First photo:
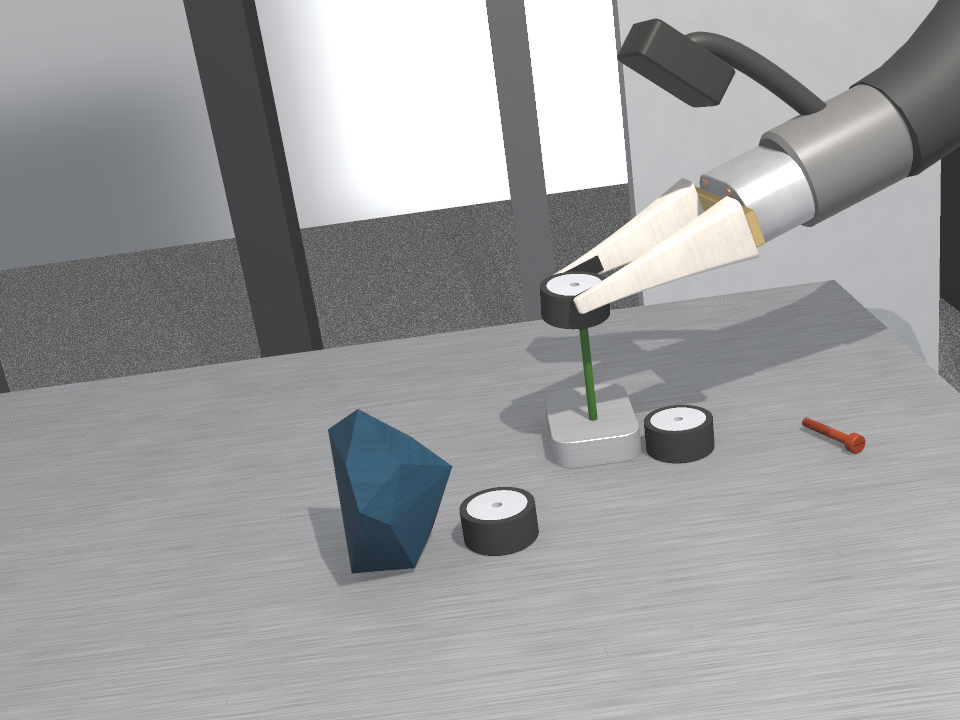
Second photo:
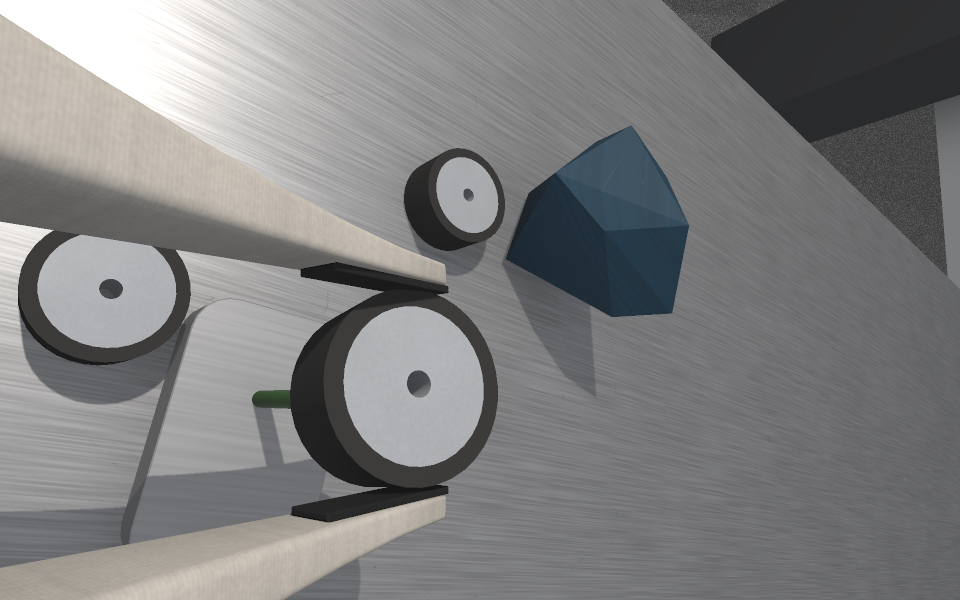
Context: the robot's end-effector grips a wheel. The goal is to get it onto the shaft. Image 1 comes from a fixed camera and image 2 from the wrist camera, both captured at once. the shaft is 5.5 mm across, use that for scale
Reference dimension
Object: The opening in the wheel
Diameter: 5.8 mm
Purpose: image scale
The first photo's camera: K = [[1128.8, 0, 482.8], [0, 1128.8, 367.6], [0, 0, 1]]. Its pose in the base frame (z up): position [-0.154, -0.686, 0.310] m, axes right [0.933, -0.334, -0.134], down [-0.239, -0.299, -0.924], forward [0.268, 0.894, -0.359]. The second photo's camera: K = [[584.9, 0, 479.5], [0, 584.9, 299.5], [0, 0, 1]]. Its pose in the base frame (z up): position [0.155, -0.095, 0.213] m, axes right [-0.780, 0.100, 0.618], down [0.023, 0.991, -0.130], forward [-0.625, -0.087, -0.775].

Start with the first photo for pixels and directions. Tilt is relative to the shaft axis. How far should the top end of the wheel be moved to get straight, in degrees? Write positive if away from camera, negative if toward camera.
+5°

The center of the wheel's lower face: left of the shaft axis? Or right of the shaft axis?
Left

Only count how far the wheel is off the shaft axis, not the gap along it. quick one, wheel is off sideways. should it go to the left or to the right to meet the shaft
to the right

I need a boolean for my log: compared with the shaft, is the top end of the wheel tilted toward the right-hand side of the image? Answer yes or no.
yes

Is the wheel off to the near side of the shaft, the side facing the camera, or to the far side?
near

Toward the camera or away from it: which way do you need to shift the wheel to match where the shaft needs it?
Away

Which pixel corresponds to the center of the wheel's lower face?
(575, 315)

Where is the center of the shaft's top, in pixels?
(583, 328)

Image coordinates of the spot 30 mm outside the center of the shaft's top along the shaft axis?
(578, 281)

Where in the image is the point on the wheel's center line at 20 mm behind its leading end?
(574, 284)

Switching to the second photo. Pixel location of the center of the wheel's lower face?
(376, 395)

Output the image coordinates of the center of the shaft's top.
(342, 399)

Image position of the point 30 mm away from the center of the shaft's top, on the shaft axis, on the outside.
(406, 399)

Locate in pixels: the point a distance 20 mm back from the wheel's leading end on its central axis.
(419, 383)

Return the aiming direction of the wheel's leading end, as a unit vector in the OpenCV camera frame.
[-0.58, 0.24, 0.78]

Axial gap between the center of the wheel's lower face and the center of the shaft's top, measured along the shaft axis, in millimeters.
9.5 mm

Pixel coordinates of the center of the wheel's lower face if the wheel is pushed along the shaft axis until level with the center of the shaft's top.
(358, 395)

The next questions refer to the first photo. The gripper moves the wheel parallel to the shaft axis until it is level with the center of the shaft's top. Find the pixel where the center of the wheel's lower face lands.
(577, 329)

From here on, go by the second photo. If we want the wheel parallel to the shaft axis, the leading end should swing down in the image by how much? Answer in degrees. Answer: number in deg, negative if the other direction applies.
-6

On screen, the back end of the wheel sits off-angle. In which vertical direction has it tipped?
Up
